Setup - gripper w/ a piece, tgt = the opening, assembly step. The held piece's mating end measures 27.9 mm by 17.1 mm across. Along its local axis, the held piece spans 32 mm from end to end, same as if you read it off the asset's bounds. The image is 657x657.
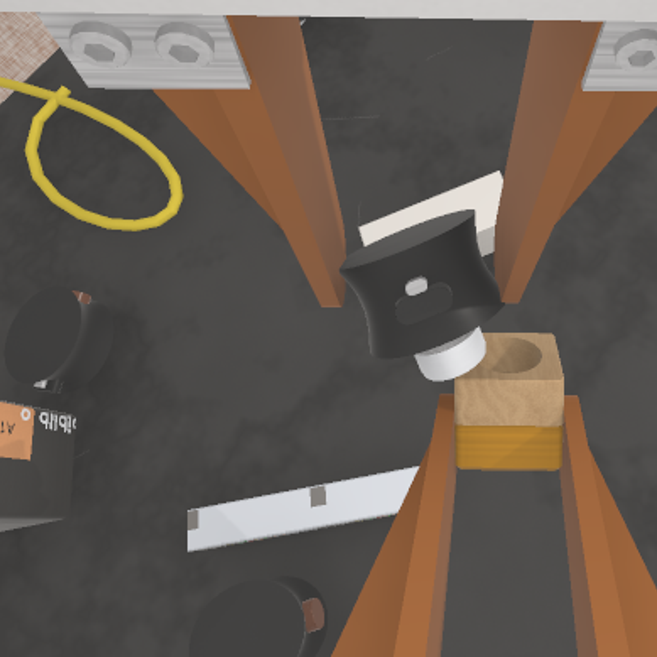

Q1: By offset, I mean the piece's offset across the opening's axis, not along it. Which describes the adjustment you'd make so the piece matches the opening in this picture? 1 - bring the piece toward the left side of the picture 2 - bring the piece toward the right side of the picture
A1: 2
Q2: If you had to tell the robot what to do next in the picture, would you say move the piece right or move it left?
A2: I'd say move it right.
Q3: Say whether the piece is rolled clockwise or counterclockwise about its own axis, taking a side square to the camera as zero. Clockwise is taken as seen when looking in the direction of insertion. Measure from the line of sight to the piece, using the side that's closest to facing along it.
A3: Clockwise
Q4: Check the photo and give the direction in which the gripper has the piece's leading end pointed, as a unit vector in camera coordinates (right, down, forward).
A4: [0.36, 0.92, 0.15]
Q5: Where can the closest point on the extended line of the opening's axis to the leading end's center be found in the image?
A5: [508, 342]
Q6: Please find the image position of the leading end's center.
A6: [454, 359]
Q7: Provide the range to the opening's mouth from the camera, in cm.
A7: 19.1 cm
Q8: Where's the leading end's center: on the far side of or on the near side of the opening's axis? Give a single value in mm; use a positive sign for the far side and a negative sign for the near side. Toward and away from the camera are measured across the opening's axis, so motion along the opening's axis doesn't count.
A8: -13.0
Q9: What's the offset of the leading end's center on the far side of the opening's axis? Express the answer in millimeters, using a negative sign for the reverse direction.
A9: -13.0
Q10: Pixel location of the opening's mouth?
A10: [508, 354]
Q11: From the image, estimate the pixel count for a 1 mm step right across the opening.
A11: 3.8
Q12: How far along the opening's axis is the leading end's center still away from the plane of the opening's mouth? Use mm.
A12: 3.1 mm
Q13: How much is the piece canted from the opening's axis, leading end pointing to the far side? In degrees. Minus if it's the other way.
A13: -1
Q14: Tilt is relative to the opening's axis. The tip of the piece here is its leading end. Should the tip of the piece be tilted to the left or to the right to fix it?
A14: The tip should be tilted to the left.
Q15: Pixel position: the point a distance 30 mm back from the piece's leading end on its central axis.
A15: [409, 247]
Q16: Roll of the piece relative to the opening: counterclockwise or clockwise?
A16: Counterclockwise
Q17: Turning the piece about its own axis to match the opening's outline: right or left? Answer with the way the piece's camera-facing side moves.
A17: Left
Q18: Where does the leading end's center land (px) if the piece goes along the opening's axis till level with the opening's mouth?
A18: [454, 371]
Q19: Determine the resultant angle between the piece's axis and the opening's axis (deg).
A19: 21 degrees
